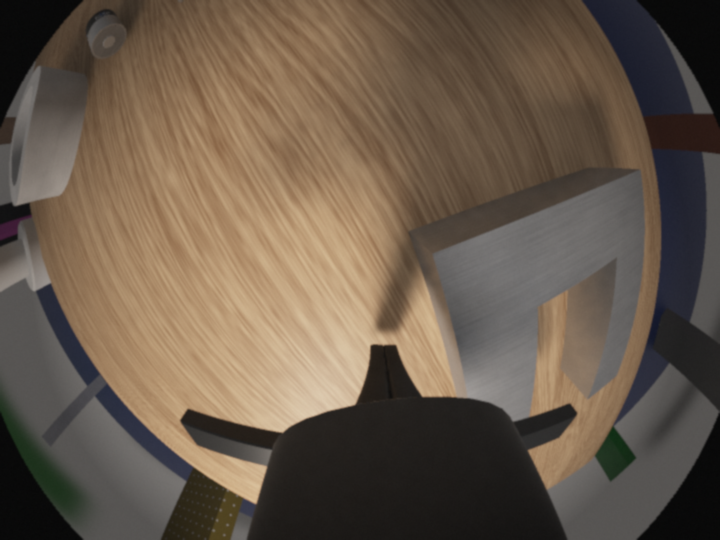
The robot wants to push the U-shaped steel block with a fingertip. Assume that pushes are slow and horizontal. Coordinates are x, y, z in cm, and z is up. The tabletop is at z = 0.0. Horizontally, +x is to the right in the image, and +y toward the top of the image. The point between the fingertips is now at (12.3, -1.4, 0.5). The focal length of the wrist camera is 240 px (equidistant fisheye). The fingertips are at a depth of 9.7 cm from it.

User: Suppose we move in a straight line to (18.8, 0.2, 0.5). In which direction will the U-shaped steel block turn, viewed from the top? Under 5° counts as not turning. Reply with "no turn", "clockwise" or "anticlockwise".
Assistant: no turn

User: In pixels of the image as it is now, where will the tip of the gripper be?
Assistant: (523, 306)

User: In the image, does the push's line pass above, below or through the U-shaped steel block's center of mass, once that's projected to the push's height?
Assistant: Through it
